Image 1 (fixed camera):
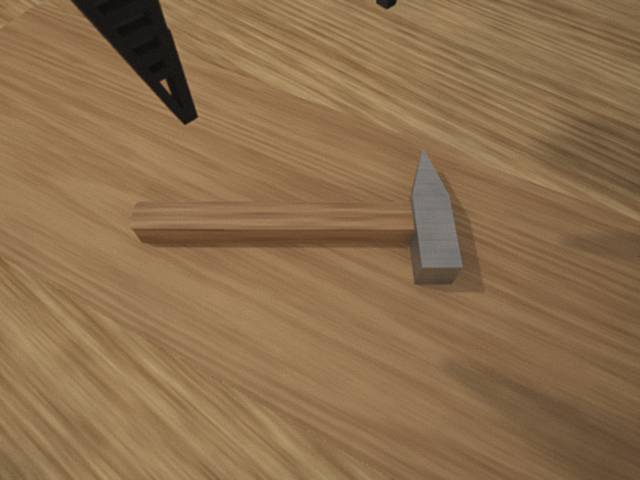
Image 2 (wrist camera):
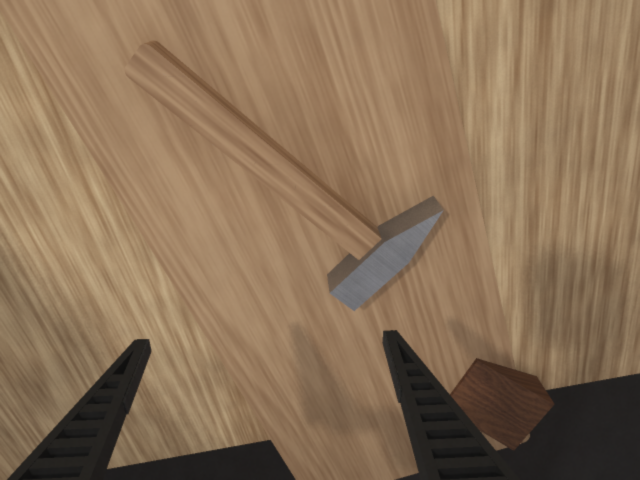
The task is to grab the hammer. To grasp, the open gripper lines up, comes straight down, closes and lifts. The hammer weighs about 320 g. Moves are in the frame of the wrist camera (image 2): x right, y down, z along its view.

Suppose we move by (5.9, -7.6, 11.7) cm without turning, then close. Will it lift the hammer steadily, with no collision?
No

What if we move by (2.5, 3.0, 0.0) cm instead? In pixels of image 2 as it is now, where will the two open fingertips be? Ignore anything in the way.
(219, 427) and (450, 417)

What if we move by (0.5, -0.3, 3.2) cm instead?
(189, 320) and (384, 313)

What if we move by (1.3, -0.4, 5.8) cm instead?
(220, 310) and (393, 304)

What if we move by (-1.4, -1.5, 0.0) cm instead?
(111, 303) and (344, 296)
